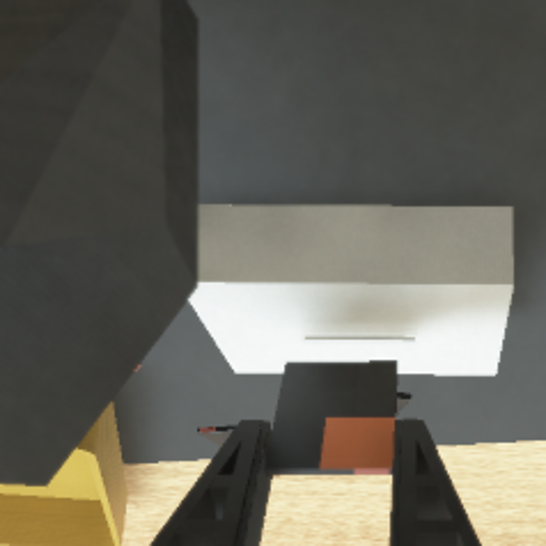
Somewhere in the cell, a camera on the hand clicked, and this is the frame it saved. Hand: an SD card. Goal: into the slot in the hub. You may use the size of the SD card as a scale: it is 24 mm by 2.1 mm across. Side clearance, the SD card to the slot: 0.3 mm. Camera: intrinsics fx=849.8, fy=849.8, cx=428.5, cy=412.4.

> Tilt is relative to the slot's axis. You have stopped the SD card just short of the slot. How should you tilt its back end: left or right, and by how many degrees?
Right, 2.3°
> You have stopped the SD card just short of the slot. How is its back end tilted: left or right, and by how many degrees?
Left, 2.3°
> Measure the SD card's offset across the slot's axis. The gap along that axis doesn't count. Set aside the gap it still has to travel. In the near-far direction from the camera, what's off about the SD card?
It's too near the camera.
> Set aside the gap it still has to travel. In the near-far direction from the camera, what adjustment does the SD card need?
Move it farther from the camera.
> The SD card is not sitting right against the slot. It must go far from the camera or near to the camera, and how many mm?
Far from the camera, by 3.6 mm.
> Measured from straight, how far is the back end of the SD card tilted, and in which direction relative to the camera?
29.8°, toward the camera
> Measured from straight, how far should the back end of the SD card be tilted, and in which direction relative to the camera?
29.8°, away from the camera
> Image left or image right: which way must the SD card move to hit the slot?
Image right
